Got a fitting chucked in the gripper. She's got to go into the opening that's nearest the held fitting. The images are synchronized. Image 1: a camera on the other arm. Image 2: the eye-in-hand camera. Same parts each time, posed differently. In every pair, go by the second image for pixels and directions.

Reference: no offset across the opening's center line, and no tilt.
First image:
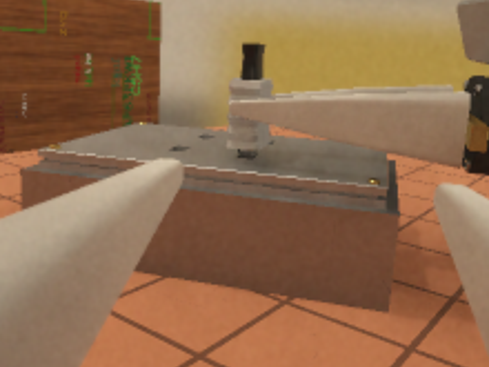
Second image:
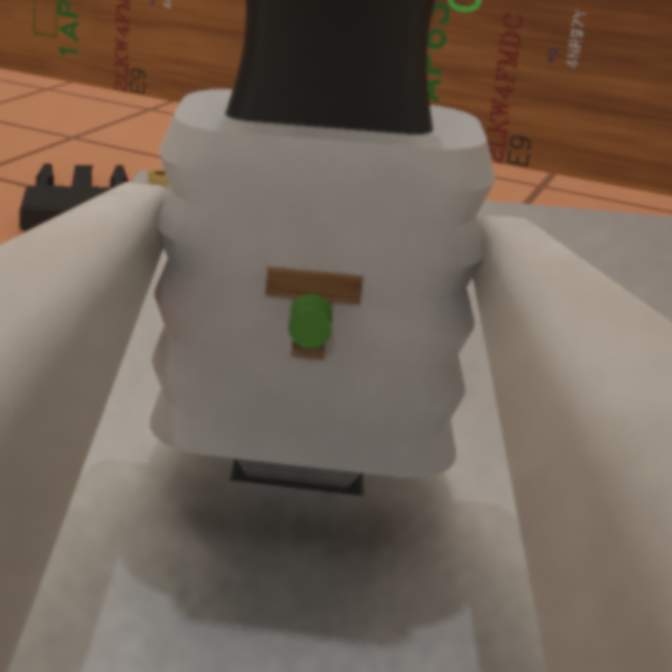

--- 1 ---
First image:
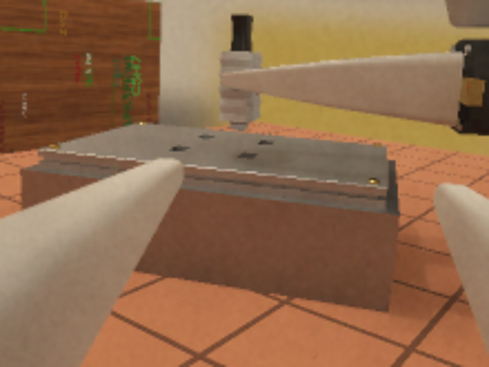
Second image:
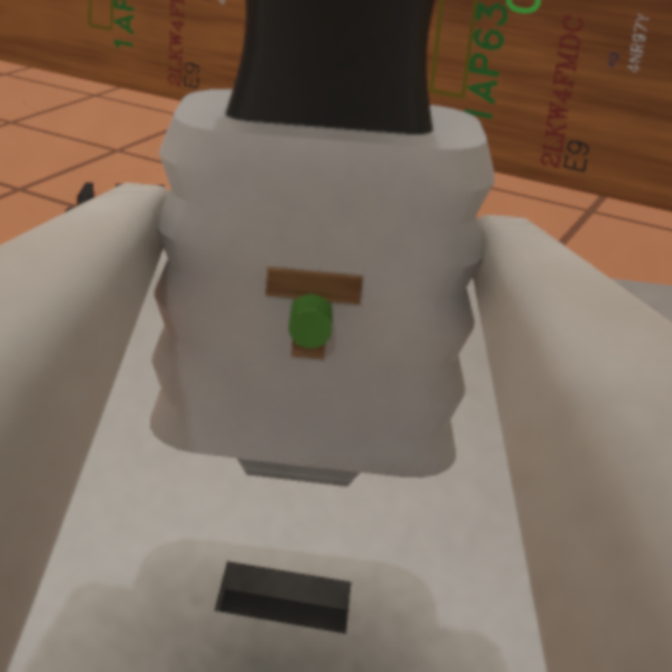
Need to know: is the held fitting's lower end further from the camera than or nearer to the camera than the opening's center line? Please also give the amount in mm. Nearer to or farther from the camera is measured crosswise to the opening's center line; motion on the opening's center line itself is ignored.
further, 4.7 mm
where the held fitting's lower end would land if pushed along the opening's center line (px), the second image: (289, 565)
